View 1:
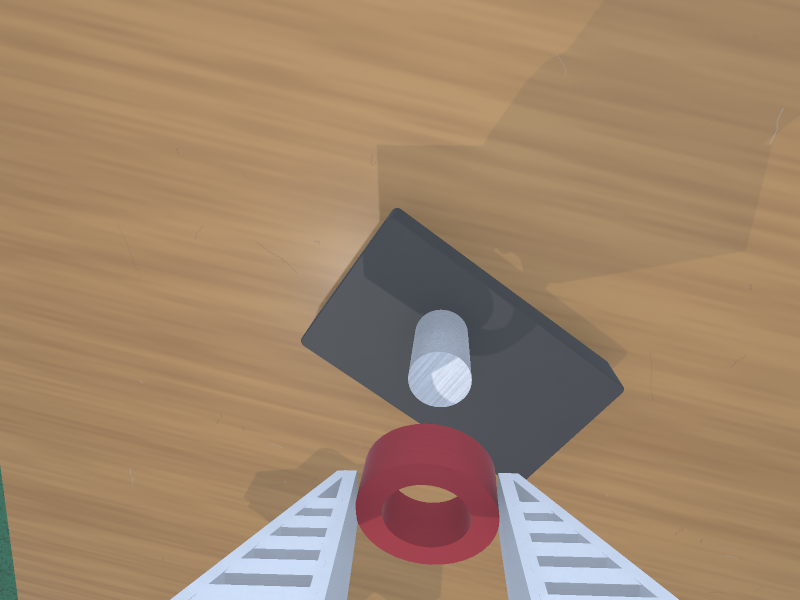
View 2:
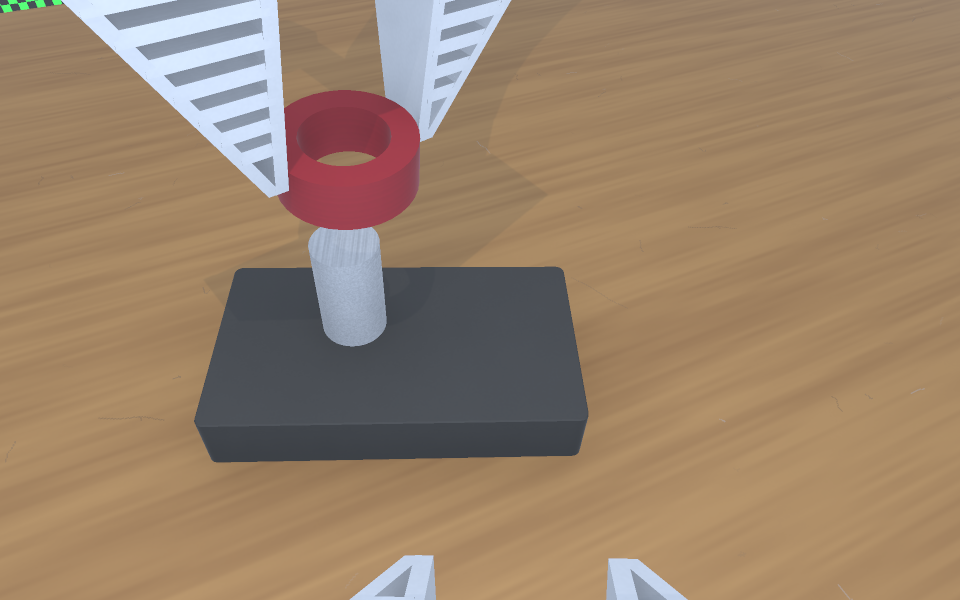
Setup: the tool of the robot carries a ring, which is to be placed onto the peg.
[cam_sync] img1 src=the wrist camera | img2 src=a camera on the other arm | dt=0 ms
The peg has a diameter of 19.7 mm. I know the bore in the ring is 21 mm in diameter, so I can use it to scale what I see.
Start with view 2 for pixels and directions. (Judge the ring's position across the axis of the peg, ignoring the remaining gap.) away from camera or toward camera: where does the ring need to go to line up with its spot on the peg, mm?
away from camera, 11 mm
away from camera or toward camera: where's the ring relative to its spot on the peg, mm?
toward camera, 11 mm
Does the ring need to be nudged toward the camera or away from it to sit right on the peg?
Away from it
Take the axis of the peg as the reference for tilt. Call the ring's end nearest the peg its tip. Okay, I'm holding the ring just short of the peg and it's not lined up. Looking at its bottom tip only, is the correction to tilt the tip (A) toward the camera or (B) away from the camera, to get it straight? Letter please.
A
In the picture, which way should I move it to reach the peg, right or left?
left
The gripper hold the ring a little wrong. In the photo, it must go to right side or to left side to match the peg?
Left side
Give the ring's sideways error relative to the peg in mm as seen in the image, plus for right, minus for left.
+3 mm
